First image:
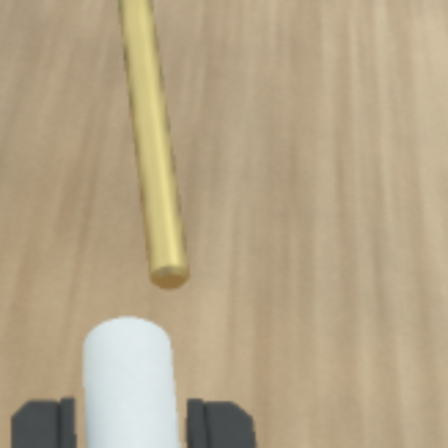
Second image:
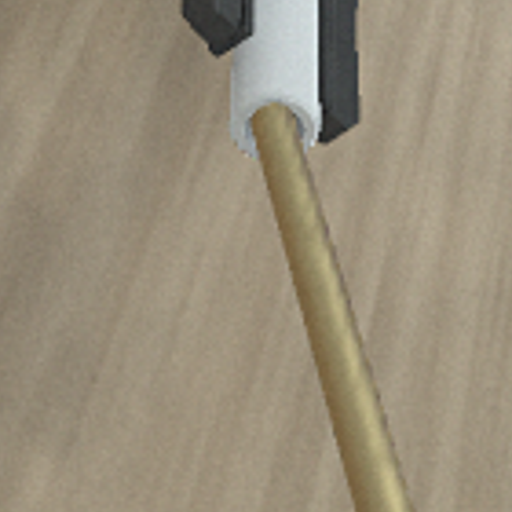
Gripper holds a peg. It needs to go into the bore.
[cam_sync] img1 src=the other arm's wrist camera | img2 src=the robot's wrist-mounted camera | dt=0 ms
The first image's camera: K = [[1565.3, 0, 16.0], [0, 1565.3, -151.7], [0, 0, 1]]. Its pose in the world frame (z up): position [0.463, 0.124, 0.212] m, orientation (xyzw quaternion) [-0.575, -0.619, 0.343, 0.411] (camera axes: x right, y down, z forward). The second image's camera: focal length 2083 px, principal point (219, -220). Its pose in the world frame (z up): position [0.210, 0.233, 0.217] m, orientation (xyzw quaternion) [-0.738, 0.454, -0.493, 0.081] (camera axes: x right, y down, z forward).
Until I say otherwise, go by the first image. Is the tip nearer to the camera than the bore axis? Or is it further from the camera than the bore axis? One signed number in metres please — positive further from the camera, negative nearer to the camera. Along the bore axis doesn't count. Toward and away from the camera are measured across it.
-0.0031

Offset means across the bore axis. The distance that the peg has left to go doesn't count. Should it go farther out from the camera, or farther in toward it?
Farther out from the camera, 3.1 mm.

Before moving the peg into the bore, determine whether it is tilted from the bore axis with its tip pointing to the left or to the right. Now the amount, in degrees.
1.9° right

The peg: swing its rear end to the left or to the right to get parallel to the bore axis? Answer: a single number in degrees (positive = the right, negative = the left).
1.9

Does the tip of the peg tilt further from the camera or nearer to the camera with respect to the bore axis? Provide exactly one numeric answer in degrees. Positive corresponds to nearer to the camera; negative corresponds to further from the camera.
-11.2

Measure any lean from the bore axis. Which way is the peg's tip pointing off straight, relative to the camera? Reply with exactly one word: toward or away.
away

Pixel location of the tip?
(170, 281)

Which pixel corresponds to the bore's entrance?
(126, 344)

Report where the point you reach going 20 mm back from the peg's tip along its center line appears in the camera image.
(149, 118)

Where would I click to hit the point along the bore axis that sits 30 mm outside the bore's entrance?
(114, 134)

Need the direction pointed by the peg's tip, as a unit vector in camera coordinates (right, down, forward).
[0.04, 0.68, -0.74]

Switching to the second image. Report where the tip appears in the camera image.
(271, 117)

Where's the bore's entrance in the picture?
(274, 130)

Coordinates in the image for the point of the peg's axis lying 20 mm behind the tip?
(313, 261)

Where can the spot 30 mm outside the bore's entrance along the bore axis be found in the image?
(271, 378)

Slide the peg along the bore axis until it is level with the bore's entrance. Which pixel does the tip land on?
(271, 83)

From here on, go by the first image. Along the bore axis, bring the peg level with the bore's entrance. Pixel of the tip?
(174, 319)
